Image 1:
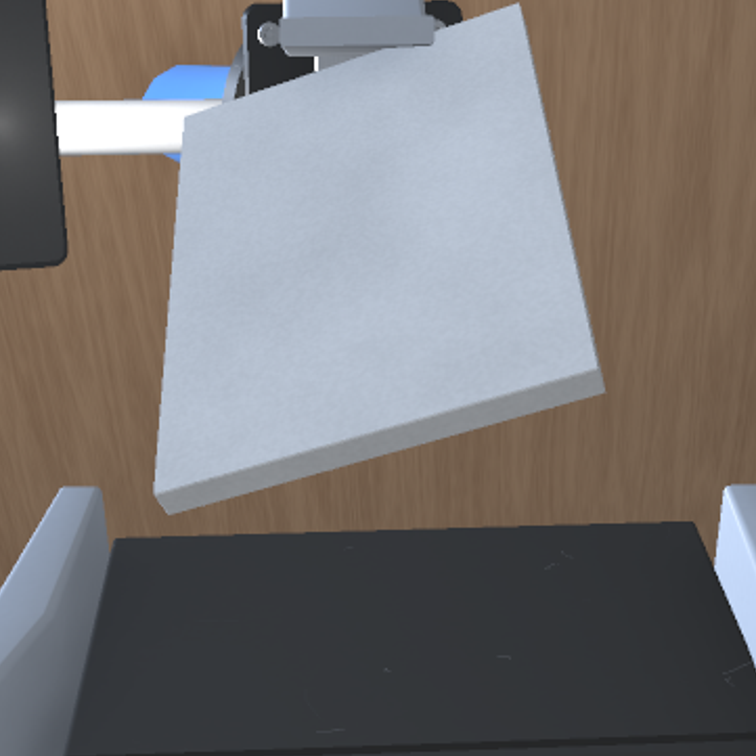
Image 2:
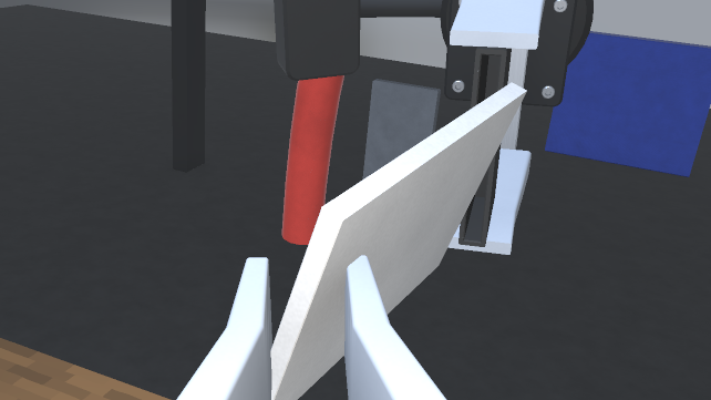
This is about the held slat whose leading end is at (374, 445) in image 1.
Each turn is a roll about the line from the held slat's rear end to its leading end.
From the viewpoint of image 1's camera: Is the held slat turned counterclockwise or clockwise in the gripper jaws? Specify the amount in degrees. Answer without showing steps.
20° counterclockwise
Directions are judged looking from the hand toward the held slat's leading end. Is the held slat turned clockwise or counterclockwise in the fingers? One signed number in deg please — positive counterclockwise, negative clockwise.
-20
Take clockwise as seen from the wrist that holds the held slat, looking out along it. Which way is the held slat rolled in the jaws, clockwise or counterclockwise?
Clockwise
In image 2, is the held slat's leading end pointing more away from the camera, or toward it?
Away
